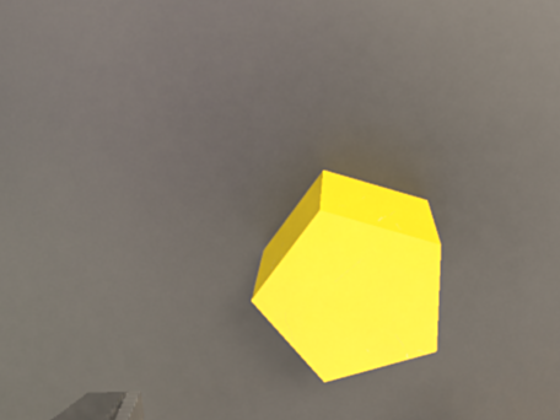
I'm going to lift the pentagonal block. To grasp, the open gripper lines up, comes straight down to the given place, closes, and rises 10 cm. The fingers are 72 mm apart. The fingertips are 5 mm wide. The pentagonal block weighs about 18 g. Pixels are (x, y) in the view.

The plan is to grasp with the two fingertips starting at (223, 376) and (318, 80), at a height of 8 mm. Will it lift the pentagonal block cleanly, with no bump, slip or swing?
No
